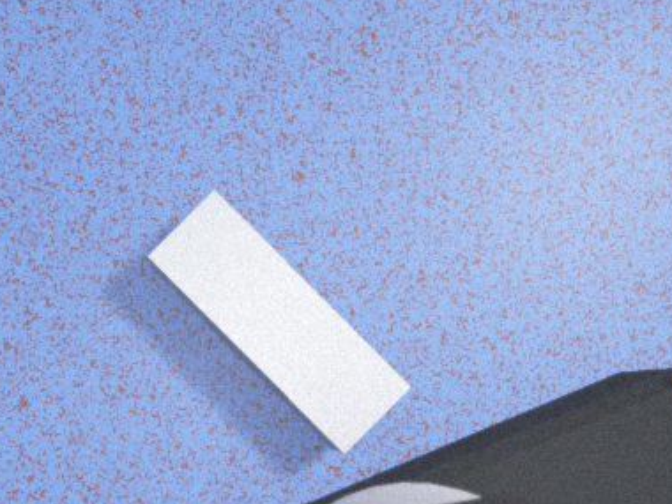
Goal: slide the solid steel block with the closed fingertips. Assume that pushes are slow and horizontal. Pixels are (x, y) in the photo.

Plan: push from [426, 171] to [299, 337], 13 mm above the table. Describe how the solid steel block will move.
It slides, and turns clockwise by about 25° (seen from above).
